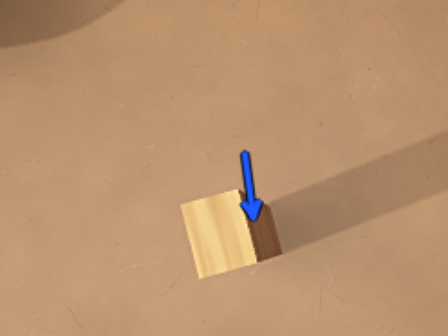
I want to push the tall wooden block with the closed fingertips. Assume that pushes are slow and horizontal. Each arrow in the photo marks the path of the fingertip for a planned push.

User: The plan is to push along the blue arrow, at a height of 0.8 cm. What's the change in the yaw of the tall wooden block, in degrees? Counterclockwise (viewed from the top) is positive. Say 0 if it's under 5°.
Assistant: 0

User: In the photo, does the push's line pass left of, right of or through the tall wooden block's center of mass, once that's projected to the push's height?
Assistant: Through it

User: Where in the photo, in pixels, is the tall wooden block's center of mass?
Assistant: (242, 234)

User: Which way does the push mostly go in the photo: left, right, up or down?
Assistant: down

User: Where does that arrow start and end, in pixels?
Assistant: From (244, 153) to (253, 217)
